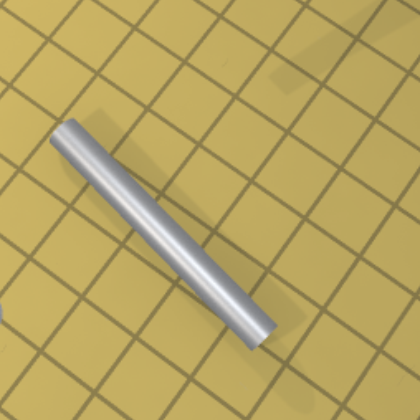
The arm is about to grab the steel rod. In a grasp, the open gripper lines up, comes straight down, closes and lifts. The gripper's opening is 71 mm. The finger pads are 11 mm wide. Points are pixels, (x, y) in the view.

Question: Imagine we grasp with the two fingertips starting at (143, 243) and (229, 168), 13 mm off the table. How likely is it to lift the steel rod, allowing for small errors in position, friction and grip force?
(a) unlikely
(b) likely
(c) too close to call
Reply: c
